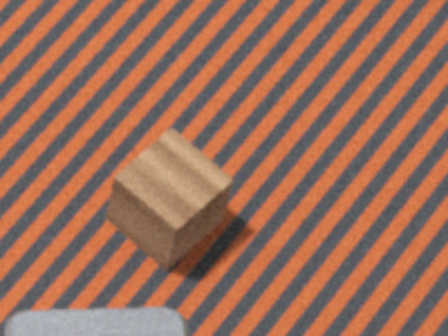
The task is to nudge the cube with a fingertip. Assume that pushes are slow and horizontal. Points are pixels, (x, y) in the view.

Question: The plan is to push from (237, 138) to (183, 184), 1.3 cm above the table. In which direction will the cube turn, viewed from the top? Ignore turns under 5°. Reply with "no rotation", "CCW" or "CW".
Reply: no rotation
